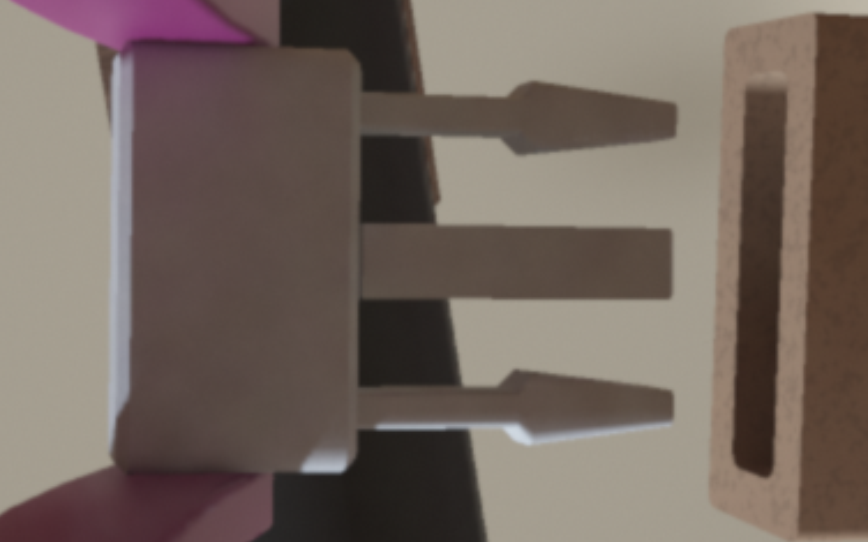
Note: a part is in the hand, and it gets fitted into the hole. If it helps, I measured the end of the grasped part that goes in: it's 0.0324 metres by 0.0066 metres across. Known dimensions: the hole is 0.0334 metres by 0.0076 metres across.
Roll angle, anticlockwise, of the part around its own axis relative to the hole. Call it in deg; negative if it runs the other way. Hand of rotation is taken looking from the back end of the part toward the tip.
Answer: +3
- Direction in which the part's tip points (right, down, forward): [0.98, 0.01, 0.21]
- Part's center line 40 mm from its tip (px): [227, 259]
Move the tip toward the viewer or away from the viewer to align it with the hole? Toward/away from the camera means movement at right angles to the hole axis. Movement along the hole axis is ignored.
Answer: Toward
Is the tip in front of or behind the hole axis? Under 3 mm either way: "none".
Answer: Behind
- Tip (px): [660, 264]
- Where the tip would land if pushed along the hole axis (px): [685, 264]
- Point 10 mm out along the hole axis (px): [646, 272]
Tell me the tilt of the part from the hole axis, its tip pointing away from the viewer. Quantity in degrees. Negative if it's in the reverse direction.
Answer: 0
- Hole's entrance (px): [759, 274]
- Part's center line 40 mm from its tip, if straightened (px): [227, 258]
